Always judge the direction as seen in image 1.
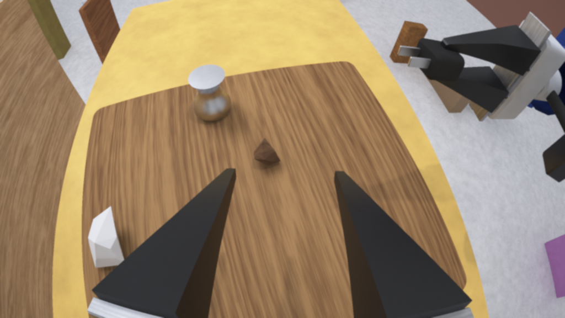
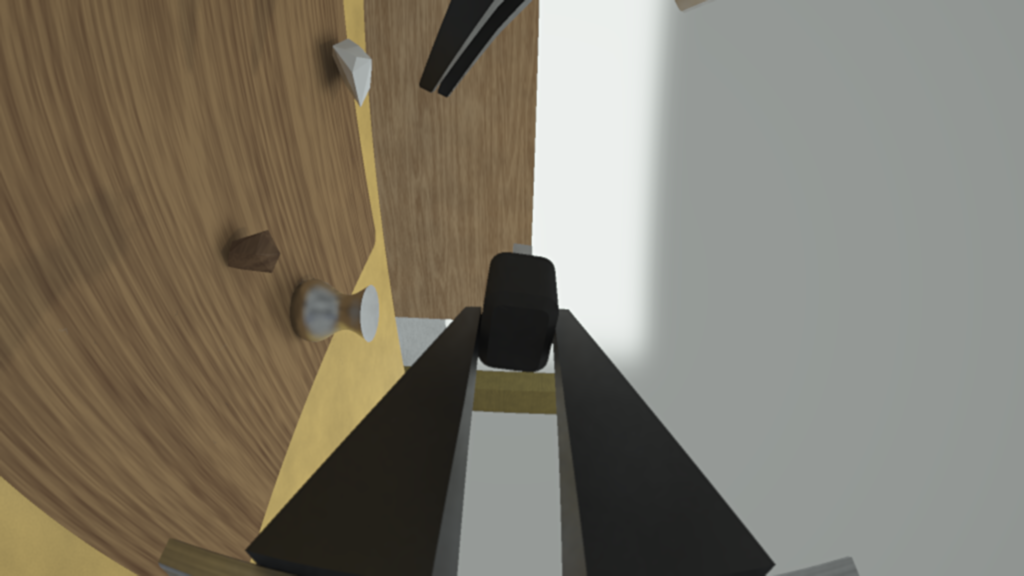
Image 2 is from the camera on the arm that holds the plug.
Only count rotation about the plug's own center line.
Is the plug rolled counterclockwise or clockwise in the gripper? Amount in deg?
Counterclockwise, 7 degrees
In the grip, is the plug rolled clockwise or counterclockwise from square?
Counterclockwise
